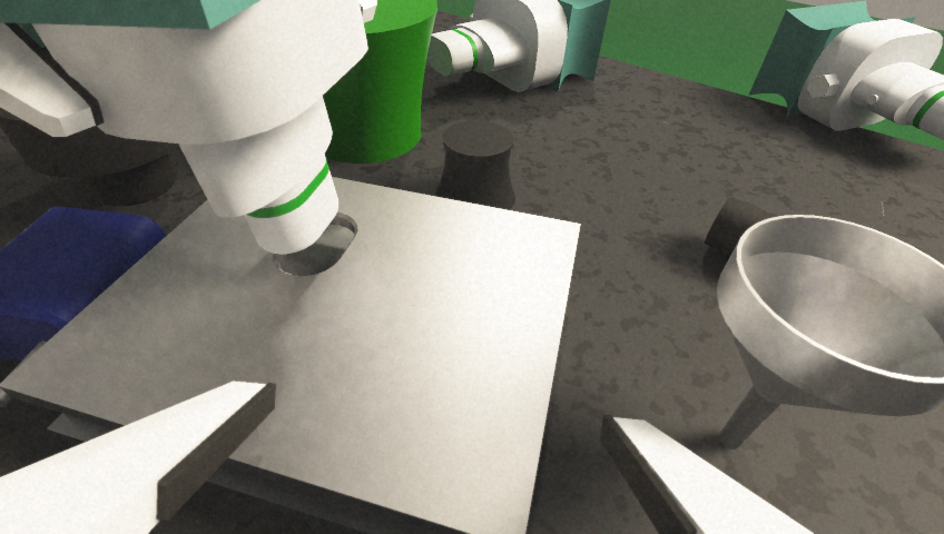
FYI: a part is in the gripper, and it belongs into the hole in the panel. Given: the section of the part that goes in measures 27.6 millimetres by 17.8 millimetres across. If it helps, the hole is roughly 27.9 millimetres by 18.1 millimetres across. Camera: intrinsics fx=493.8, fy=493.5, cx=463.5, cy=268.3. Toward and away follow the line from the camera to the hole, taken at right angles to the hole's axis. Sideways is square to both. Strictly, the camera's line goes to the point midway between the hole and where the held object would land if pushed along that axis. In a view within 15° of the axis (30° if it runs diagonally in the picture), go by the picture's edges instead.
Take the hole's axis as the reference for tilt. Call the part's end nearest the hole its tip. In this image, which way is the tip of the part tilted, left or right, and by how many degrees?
Right, 5.1 degrees

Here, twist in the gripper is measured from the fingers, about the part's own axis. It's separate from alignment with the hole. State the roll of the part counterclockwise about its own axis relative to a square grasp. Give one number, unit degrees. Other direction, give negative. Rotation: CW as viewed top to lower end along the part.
17.8

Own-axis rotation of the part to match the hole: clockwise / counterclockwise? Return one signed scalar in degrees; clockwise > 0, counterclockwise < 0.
-0.3

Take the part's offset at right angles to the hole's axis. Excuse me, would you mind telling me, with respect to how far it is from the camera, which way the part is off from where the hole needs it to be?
Too near the camera

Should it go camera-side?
No.
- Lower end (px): (300, 222)
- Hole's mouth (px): (316, 241)
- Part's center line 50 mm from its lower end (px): (229, 37)
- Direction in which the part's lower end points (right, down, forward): [0.07, 0.72, 0.69]
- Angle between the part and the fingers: 60.1°
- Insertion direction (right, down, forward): [-0.03, 0.72, 0.69]
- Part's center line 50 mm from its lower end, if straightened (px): (252, 37)
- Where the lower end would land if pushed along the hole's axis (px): (306, 247)
